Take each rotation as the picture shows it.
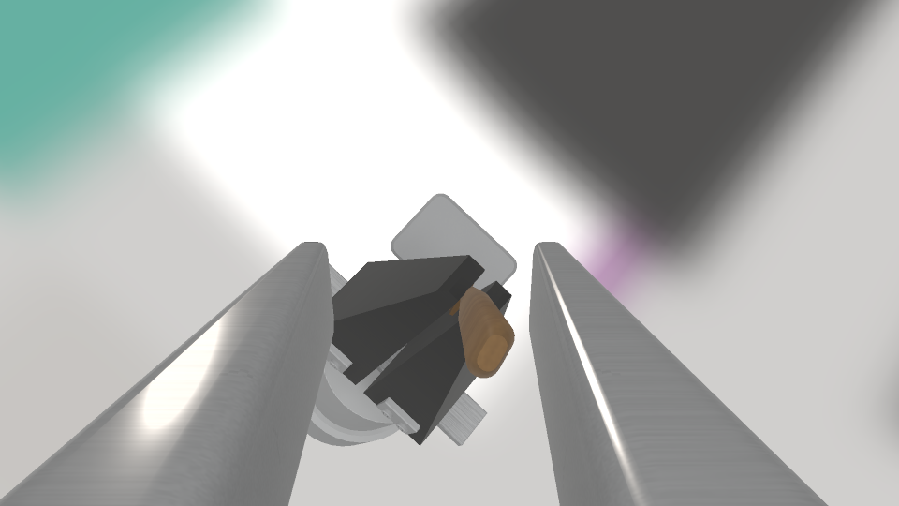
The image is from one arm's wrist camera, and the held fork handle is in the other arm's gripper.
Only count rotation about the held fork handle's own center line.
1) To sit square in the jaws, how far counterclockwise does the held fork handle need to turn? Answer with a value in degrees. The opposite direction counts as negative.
-14
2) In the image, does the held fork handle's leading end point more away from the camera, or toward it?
Toward
